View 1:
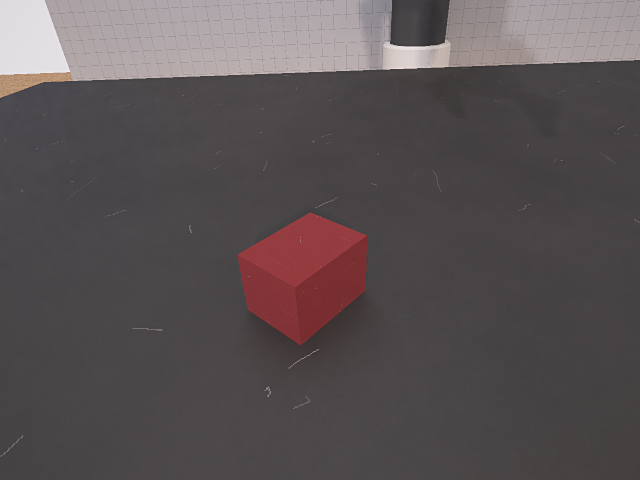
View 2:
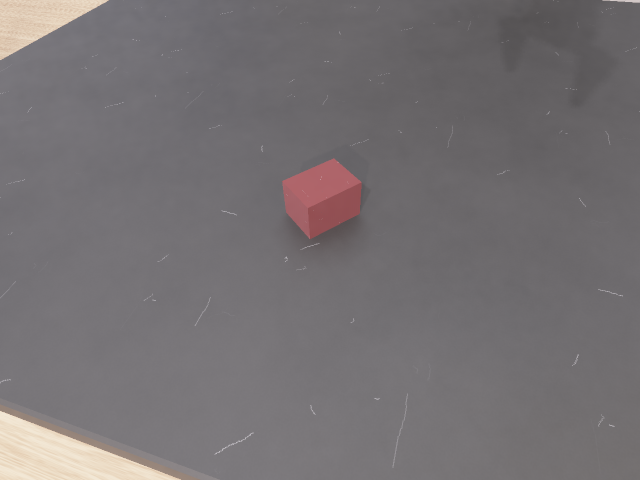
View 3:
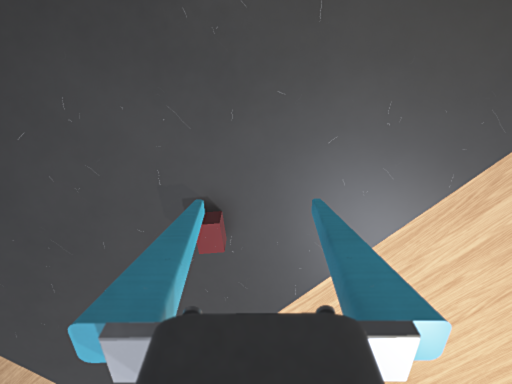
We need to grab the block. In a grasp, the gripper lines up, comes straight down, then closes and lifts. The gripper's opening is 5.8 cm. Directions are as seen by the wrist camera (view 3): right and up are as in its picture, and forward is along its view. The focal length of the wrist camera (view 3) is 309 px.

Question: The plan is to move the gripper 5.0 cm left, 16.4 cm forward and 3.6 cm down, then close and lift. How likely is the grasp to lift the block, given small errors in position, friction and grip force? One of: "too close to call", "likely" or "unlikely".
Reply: likely
